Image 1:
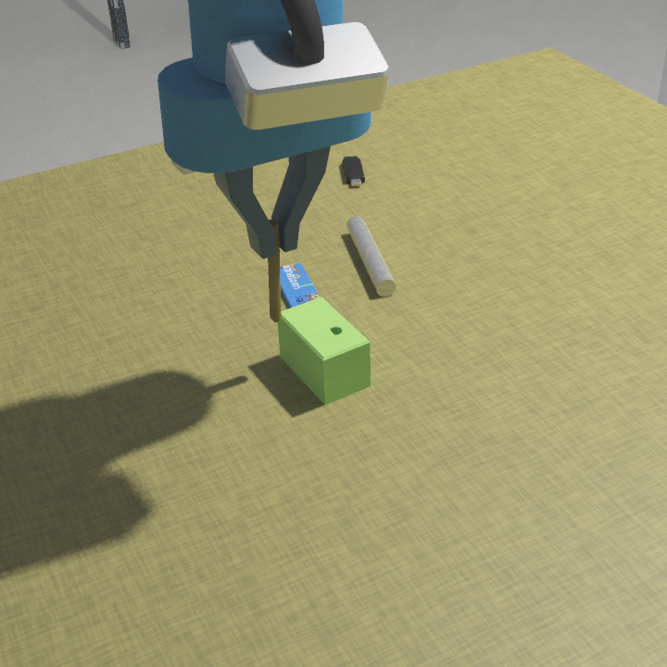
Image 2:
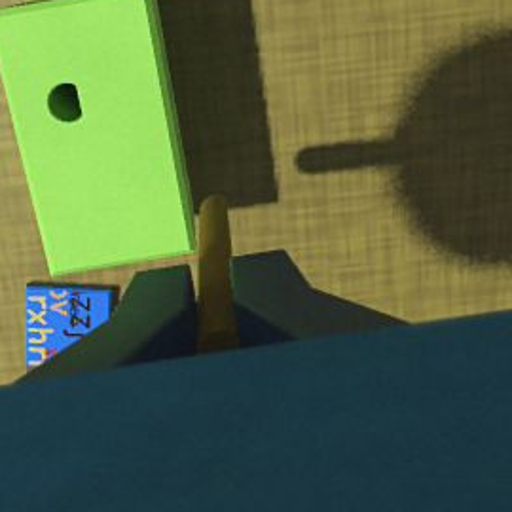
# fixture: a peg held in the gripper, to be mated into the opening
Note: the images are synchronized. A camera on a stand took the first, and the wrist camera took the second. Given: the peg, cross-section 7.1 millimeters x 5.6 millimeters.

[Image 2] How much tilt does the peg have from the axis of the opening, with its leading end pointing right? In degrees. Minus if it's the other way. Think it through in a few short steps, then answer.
Leading end at (217, 211)
50 mm back along its center line: (222, 308)
If it were straight, that would be at (234, 314)
The difference has a component of 11.6 px left
At about 6.98 px/mm, that's 11.6 / 6.98 = 1.7 mm
Its back end leans asin(1.7 / 50) = 2° that way, so its leading end points right
So: 2
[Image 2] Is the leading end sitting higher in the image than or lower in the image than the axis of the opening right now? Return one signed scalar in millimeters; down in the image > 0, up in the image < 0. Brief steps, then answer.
Leading end at (217, 211), opening at (67, 102)
Gap along the axis ≈ 2.7 mm
Pushed straight in, it lands at (216, 207)
Its miss has a component of 106.1 px down in the image
Scale that way ≈ 4.89 px/mm
Offset = 106.1 / 4.89 = 21.7 mm
So: 21.7
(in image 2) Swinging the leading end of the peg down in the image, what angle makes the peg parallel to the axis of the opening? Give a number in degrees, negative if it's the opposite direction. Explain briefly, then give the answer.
Leading end at (217, 211)
50 mm back along its center line: (222, 308)
If it were straight, that would be at (234, 314)
The difference has a component of 5.8 px up in the image
At about 6.4 px/mm, that's 5.8 / 6.4 = 0.9 mm
Its back end leans asin(0.9 / 50) = 1° that way, so its leading end points down in the image
So: -1
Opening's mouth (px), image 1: (335, 330)
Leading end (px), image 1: (275, 318)
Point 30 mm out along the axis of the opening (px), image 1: (333, 287)
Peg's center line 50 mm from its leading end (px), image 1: (273, 246)
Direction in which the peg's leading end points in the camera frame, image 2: [0.00, -0.32, 0.95]
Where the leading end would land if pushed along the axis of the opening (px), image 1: (275, 322)
